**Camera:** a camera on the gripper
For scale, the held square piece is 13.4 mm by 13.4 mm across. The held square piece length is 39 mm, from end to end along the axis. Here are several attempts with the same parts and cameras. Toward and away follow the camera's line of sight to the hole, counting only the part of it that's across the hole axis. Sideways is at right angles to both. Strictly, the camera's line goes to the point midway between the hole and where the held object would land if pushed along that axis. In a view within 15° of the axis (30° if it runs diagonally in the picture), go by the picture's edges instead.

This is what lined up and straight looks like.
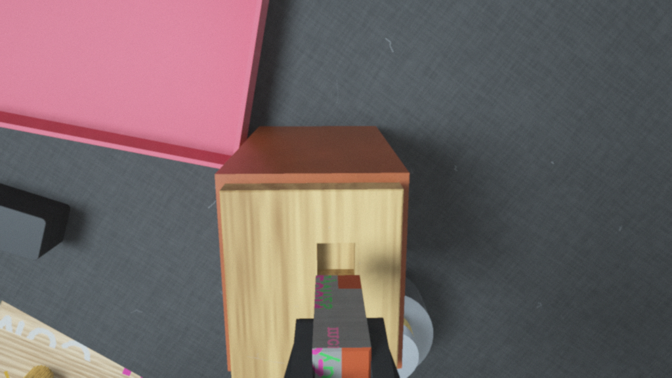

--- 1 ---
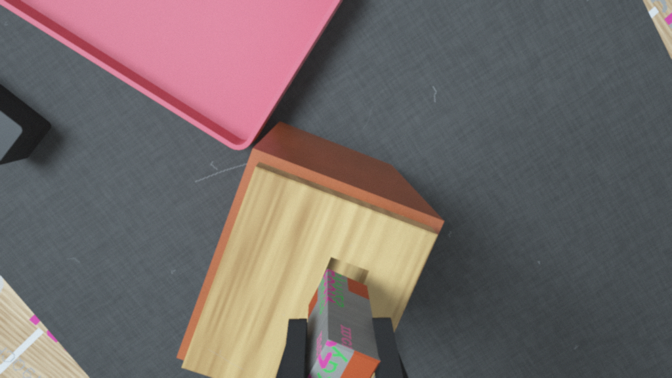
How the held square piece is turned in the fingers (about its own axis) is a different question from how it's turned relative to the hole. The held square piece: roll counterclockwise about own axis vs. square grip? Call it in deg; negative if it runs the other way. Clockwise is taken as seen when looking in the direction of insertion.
-26

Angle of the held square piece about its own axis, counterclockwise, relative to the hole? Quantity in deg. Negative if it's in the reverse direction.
-4

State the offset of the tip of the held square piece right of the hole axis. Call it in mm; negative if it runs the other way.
-2.0

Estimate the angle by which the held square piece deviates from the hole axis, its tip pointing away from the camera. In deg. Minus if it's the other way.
-3
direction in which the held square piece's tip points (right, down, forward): [-0.02, -0.25, 0.97]

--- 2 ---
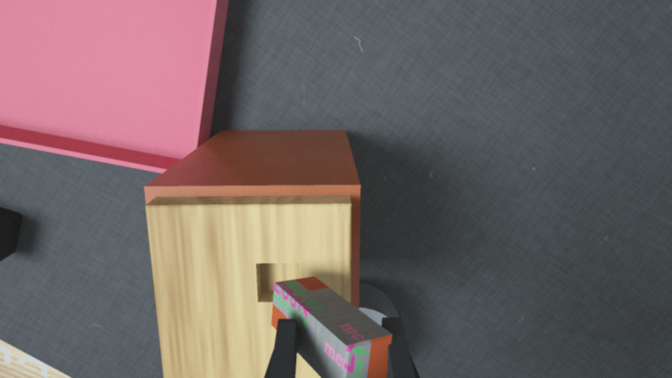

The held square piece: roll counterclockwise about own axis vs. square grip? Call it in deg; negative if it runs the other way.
-7

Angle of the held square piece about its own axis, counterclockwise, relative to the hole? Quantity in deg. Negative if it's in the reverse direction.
-7

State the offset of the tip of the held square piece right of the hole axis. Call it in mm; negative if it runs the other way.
5.2

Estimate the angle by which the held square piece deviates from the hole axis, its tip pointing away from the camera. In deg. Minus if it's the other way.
6
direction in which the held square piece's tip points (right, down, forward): [-0.53, -0.21, 0.82]

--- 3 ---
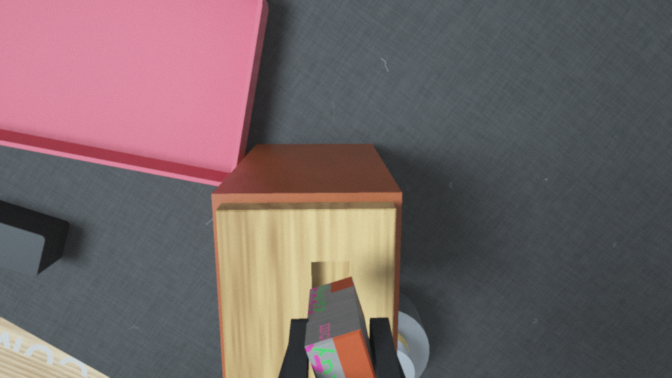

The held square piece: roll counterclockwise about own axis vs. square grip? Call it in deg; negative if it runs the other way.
17

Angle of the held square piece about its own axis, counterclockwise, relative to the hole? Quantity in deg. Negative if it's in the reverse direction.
17

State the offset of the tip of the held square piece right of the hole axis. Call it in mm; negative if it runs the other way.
2.1

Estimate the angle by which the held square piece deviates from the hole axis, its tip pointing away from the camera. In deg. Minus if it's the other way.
6
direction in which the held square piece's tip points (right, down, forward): [-0.02, -0.13, 0.99]

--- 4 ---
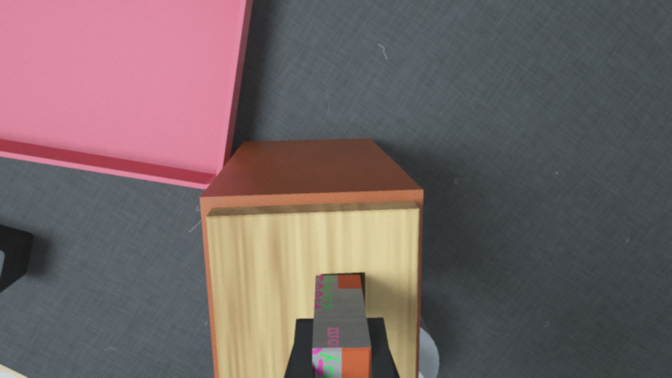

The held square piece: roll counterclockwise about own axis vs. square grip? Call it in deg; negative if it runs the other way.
0

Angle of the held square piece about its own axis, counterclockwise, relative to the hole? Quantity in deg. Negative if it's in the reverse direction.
-1

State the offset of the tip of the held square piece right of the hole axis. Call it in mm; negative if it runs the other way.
-1.8

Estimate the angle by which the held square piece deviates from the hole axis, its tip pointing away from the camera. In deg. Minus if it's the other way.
-1
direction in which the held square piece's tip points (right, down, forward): [-0.02, -0.25, 0.97]

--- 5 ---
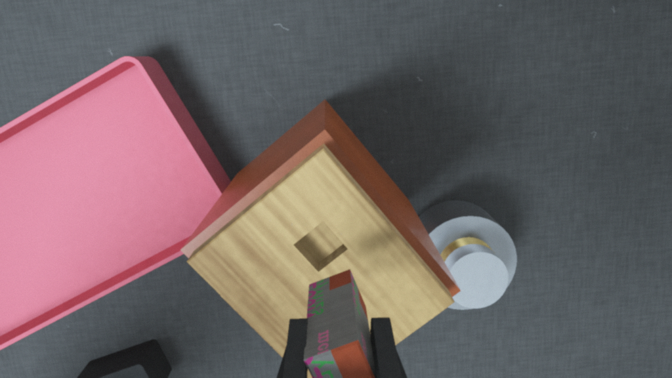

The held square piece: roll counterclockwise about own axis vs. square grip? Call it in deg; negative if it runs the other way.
22

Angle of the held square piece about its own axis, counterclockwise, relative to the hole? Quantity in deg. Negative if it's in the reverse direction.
-18

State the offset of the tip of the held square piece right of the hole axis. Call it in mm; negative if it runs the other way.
5.3

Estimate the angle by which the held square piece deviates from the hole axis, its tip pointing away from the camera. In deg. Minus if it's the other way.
0
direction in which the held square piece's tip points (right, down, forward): [-0.02, -0.25, 0.97]

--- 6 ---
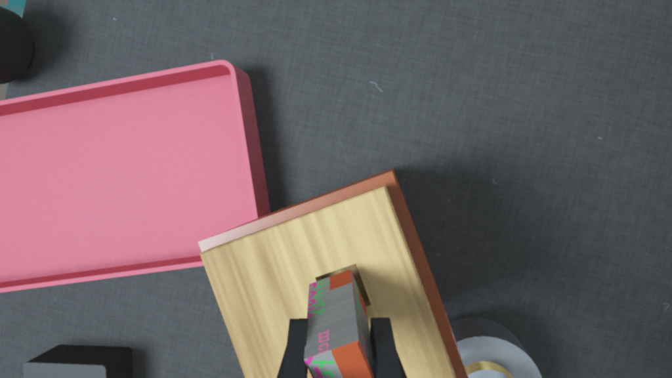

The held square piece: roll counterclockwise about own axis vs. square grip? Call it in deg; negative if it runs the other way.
21

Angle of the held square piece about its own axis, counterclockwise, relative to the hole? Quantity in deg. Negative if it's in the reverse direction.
0

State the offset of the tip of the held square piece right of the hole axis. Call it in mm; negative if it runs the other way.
-1.1

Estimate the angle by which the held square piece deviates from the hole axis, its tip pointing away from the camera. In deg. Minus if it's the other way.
-9
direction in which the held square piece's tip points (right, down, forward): [-0.02, -0.25, 0.97]

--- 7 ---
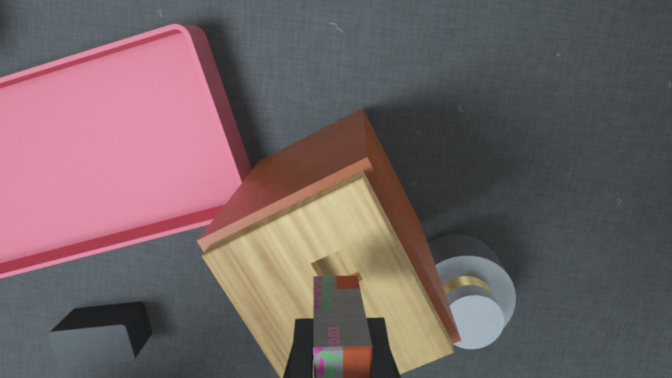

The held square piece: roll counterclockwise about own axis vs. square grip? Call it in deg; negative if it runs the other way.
0

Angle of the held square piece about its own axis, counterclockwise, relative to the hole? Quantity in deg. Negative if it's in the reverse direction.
-27

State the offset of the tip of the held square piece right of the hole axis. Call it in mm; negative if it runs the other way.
0.2

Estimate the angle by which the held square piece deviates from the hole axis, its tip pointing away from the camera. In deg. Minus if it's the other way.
3
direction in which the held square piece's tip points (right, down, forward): [-0.05, -0.24, 0.97]
